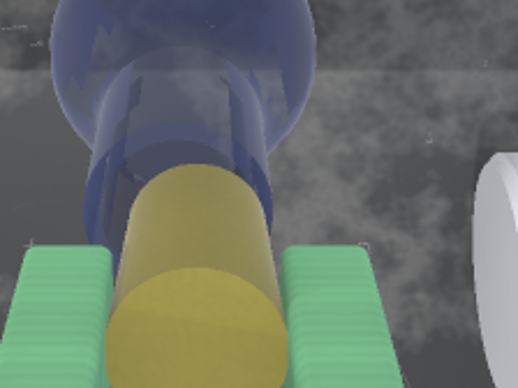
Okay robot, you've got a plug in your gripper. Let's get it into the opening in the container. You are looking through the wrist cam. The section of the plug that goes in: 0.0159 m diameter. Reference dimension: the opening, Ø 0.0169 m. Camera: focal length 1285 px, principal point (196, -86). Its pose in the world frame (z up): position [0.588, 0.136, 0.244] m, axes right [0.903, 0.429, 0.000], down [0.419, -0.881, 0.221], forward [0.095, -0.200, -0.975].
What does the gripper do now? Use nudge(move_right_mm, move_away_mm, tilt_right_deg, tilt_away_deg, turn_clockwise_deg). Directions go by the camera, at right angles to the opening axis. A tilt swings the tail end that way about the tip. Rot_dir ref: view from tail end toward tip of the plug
nudge(-2.1, -1.2, 0, 0, 0)
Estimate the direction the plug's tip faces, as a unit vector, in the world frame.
[0.00, 0.00, -1.00]
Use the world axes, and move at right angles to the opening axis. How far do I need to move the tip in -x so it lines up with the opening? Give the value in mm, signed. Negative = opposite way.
2.4
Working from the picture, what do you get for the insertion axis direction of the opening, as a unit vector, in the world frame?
[0.00, 0.00, -1.00]
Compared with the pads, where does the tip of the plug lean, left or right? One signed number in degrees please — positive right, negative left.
0.2
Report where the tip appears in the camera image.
(197, 227)
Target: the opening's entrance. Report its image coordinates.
(177, 211)
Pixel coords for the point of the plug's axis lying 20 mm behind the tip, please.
(196, 325)
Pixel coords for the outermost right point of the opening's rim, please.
(254, 213)
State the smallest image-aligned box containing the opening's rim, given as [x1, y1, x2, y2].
[101, 140, 254, 281]
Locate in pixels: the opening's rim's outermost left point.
(101, 210)
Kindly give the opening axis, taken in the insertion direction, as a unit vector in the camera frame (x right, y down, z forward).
[0.00, -0.22, 0.98]
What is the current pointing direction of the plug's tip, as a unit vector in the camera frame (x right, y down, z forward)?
[0.00, -0.22, 0.98]
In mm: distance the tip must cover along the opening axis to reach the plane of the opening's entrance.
1.3 mm
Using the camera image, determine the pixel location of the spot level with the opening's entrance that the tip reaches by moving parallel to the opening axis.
(197, 222)
